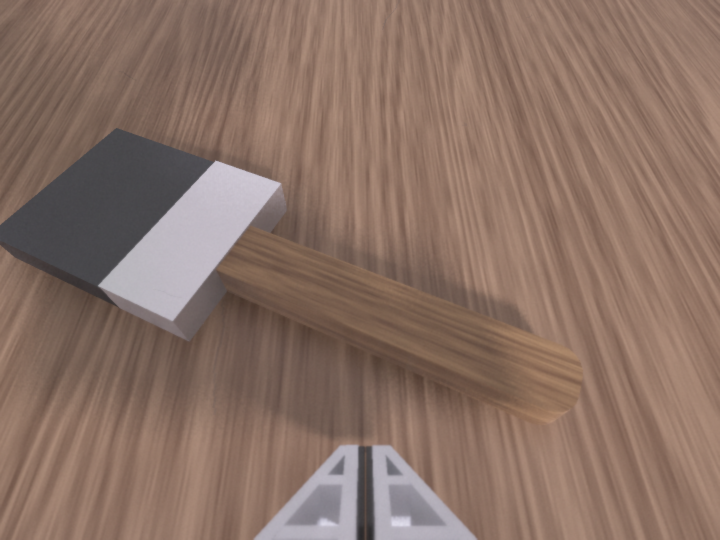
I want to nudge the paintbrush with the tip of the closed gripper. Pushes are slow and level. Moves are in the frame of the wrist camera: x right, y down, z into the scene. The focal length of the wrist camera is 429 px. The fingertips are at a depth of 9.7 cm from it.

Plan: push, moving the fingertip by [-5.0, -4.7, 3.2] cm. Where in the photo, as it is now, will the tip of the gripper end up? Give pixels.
[198, 256]

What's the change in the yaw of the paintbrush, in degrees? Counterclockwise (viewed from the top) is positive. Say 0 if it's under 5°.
0
